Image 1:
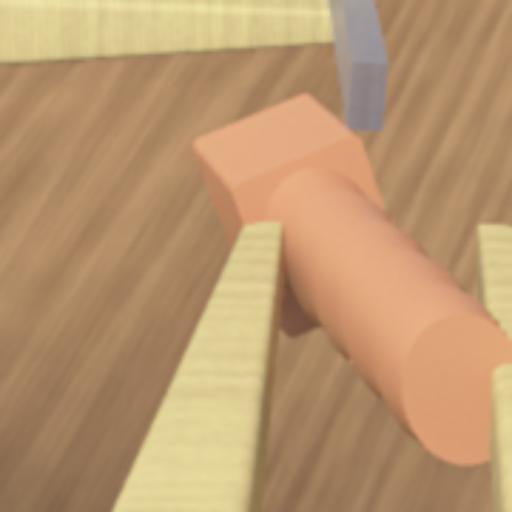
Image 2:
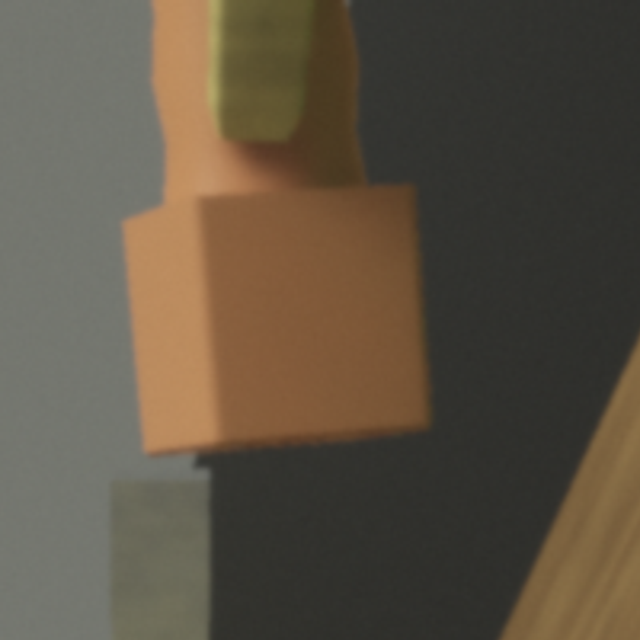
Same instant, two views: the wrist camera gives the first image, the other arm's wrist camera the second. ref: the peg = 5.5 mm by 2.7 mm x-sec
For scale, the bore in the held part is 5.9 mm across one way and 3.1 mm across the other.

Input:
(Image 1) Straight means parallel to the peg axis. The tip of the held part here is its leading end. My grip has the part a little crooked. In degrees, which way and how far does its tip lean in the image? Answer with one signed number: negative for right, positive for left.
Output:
14.7°

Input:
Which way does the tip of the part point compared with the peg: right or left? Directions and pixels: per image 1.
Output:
Left

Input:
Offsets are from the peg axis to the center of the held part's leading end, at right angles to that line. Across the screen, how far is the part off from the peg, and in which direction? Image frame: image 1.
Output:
7.8 mm to the left

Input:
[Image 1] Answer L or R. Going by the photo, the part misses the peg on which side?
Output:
L

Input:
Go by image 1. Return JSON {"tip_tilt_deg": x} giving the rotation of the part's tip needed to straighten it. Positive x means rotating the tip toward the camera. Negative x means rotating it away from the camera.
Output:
{"tip_tilt_deg": 2.9}

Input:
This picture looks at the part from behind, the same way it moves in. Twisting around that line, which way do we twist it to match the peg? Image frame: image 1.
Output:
Clockwise.

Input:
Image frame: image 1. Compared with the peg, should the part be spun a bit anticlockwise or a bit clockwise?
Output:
clockwise

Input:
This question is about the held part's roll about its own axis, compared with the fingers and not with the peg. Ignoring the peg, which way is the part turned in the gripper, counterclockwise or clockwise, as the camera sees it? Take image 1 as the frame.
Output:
It's turned counterclockwise in the gripper.

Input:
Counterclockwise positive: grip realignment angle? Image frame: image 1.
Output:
-19.0°

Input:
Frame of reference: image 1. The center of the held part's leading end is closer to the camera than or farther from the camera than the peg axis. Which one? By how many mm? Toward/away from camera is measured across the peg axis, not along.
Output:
Farther, 5.4 mm
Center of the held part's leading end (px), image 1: [276, 188]
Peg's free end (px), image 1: [367, 96]
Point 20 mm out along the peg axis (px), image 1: [385, 195]
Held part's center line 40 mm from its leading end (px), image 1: [455, 380]
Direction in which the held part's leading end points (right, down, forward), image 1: [-0.32, -0.29, 0.90]
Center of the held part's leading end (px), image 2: [286, 443]
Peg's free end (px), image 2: [160, 473]
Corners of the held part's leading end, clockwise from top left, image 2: [141, 458], [211, 448], [438, 428], [355, 439]
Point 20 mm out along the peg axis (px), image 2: [160, 93]
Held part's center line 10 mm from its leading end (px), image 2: [270, 247]
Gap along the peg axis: 3.2 mm
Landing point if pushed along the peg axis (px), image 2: [285, 503]
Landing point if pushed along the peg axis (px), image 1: [275, 173]
